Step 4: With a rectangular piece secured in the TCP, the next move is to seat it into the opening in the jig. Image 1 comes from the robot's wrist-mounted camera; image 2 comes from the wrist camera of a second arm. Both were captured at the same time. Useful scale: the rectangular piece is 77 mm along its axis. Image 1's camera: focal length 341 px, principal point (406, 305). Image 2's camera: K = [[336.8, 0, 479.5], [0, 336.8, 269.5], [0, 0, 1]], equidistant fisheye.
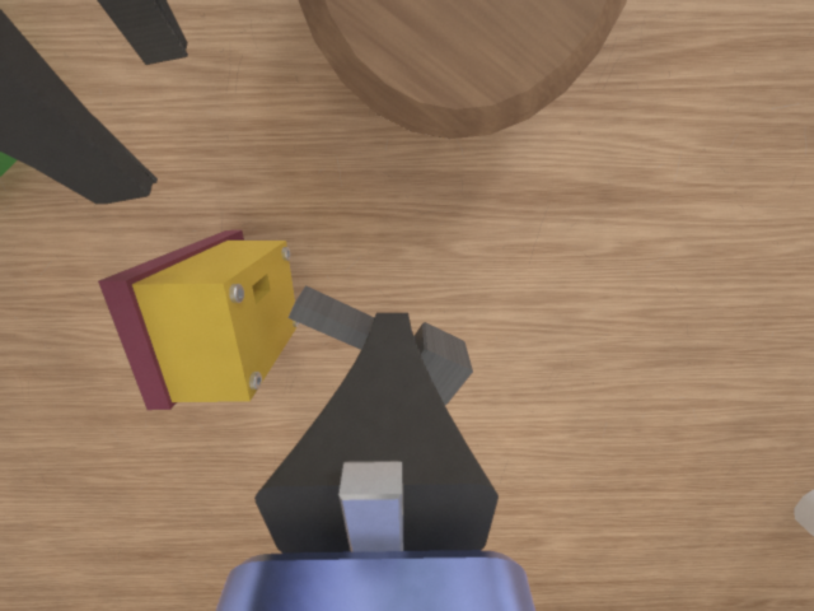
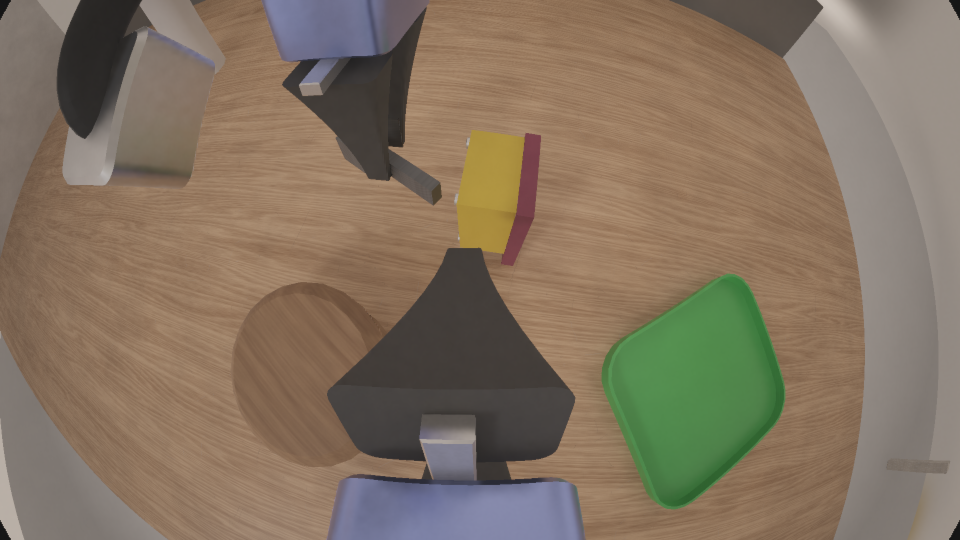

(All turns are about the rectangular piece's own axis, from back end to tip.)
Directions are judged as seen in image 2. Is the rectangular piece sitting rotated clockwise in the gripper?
No

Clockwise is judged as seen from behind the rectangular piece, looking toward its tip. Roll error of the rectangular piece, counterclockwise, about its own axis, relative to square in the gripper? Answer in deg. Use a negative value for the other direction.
-6

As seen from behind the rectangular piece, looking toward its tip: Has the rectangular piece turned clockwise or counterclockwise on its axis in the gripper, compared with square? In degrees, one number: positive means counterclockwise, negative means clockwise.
-6
